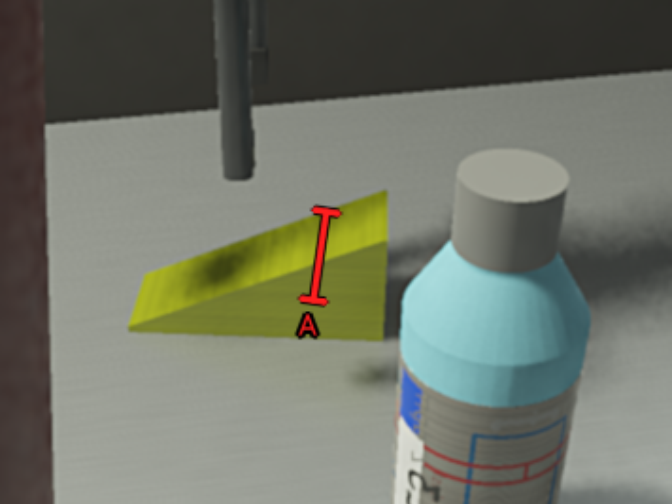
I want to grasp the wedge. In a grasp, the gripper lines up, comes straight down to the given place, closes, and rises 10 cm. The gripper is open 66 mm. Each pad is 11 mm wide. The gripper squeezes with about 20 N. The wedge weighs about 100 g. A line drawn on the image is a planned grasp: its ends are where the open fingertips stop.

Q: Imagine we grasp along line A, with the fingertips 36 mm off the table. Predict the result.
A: It's held firmly, and lifts cleanly.
